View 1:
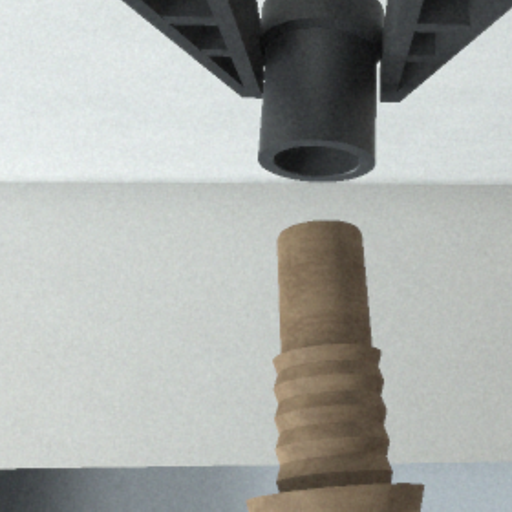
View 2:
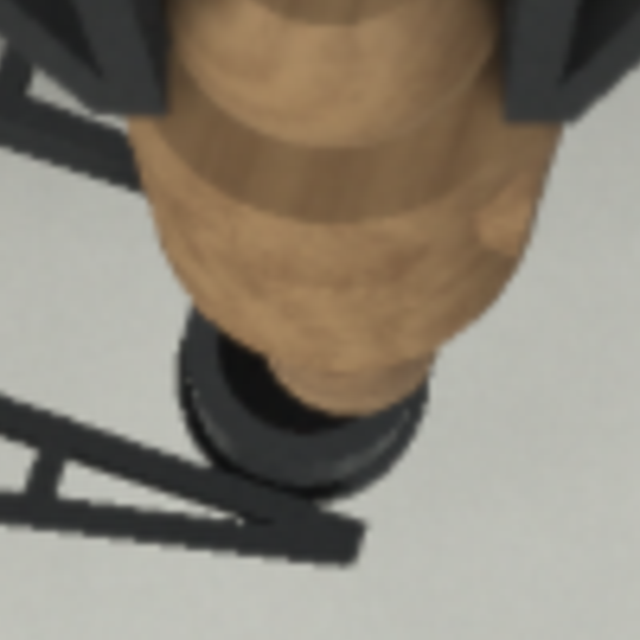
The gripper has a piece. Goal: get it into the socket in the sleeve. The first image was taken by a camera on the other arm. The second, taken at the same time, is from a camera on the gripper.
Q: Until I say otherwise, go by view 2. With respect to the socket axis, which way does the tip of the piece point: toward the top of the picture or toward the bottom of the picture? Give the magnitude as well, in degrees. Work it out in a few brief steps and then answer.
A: Tip at (352, 326)
50 mm back along its center line: (342, 137)
If it were straight, that would be at (375, 225)
The difference has a component of 88.6 px toward the top of the picture
At about 14.96 px/mm, that's 88.6 / 14.96 = 5.9 mm
Its rear end leans asin(5.9 / 50) = 7° that way, so its tip points toward the bottom of the picture
Answer: 7° down
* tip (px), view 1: (319, 234)
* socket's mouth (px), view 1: (316, 162)
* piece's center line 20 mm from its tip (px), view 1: (326, 351)
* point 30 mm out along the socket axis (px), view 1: (309, 334)
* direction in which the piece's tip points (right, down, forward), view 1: [-0.08, -0.85, 0.52]
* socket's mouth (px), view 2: (306, 342)
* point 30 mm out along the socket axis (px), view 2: (312, 293)
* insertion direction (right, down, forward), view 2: [-0.04, 0.22, 0.97]
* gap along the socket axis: 12.4 mm
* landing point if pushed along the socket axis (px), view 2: (347, 345)
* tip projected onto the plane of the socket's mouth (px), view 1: (322, 169)
